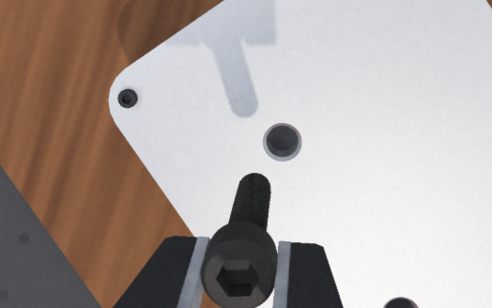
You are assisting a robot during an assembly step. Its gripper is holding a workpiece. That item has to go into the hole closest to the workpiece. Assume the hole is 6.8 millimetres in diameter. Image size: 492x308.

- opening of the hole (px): [282, 142]
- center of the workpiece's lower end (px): [254, 188]
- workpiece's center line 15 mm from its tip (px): [247, 225]
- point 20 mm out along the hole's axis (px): [280, 172]
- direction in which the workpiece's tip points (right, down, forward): [0.05, -0.10, 0.99]
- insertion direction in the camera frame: [0.05, -0.08, 1.00]

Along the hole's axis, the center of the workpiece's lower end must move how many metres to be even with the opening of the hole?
Hard to tell from nearly end-on: roughly 0.016 to 0.028 m. A side view would help.
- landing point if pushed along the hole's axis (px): [260, 159]
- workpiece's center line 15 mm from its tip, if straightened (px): [247, 223]

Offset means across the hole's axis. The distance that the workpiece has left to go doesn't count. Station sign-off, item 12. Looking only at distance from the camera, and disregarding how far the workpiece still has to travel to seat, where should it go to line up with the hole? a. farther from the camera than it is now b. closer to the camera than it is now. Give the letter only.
b
